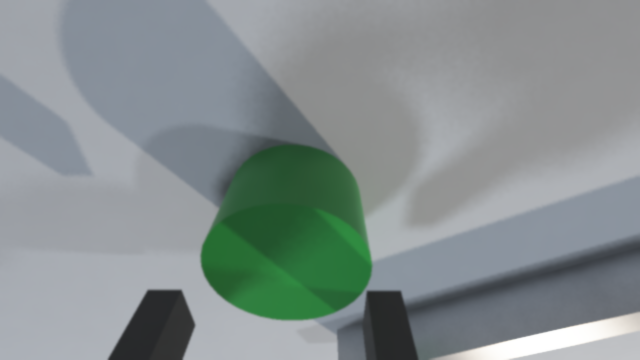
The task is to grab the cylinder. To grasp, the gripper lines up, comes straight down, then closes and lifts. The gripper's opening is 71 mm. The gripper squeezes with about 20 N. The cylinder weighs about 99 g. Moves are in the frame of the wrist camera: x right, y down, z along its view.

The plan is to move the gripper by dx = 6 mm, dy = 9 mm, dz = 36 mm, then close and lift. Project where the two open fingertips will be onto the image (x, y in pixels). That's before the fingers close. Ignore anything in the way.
(229, 295) and (364, 295)

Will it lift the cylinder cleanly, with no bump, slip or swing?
No

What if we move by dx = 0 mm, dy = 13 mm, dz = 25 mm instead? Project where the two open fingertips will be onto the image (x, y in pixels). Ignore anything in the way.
(211, 312) and (356, 313)
